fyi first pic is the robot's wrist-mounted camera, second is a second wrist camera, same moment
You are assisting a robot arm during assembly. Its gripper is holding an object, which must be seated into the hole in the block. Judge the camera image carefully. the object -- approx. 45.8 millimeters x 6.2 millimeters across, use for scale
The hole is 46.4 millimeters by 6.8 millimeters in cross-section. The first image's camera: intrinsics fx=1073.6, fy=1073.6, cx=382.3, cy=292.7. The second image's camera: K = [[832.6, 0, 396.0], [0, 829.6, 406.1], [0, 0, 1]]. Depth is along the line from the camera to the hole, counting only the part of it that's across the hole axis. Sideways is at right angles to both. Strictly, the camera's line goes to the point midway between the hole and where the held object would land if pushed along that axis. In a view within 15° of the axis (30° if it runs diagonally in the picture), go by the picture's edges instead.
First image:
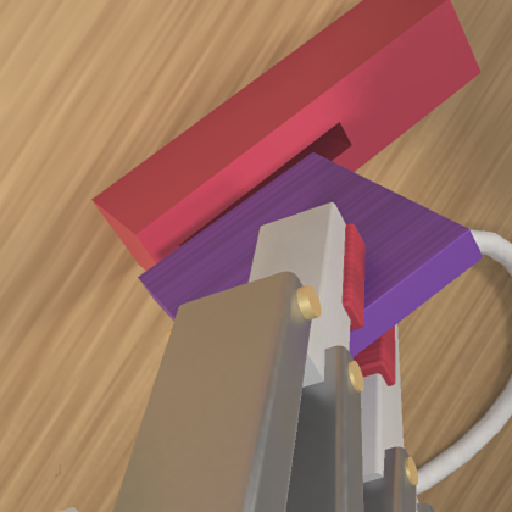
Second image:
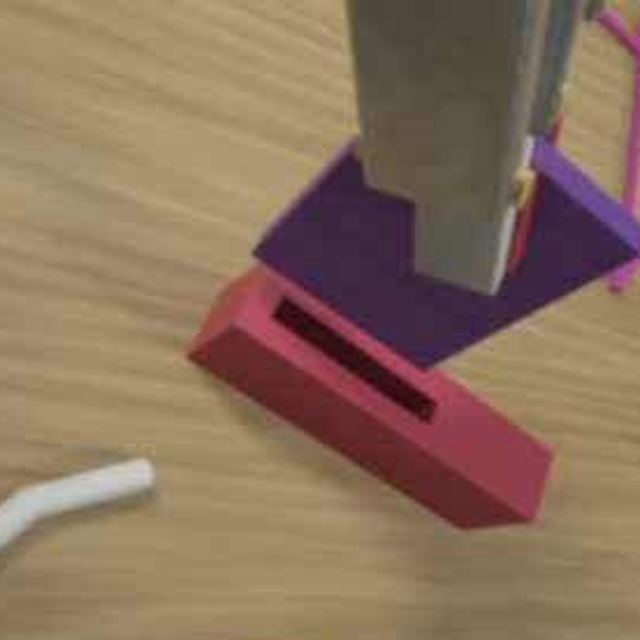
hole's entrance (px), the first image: (268, 193)
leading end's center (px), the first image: (234, 224)
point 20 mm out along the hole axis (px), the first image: (310, 217)
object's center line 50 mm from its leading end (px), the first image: (334, 298)
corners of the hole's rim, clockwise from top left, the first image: (178, 245), (339, 121), (352, 145), (194, 267)
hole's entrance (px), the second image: (358, 362)
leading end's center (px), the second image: (344, 305)
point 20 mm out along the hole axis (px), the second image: (408, 340)
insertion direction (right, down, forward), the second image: [-0.56, 0.19, 0.81]
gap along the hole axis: 10 mm
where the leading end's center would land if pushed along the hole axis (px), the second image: (322, 318)
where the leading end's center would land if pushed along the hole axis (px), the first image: (215, 212)
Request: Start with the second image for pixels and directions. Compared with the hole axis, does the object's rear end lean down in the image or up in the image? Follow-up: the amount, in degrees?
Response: up, 4.4 deg
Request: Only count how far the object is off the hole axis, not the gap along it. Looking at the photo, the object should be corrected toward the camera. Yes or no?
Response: No
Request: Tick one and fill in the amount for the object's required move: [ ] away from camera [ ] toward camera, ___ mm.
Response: Away from camera, 3 mm
